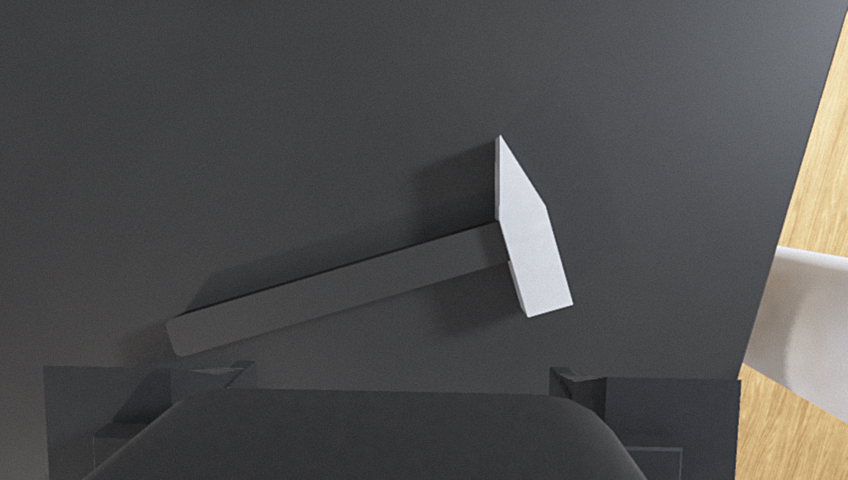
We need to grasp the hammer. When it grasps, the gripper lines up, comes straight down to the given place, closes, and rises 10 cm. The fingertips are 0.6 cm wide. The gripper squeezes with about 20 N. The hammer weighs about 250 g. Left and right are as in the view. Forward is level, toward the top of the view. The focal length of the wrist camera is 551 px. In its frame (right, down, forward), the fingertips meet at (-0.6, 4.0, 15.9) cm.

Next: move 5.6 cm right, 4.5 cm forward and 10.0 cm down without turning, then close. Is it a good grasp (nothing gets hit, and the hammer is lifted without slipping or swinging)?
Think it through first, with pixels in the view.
Open fingertips: (445, 206) and (630, 208)
Their height above the table: 1.4 cm
Way in: clear.
The fingers overlap it by 0.7 cm from their tips.
Width at the pads: 2.0 cm
Once gripped, the pads press on it about 10° from head-on.
Weight: about 250 g
Center of mass: (504, 245), 1.9 cm horizontally from the middle of where it's gripped
The pads can hold that.
Answer: Yes.

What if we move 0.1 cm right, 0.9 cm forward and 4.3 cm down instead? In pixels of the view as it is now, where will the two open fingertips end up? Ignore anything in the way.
(298, 312) and (529, 316)

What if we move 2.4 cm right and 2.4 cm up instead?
(320, 409) and (666, 416)

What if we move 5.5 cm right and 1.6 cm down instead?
(447, 359) and (716, 364)

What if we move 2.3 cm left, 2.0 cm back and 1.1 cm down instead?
(197, 426) and (465, 432)

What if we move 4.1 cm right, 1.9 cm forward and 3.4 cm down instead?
(405, 288) and (651, 292)
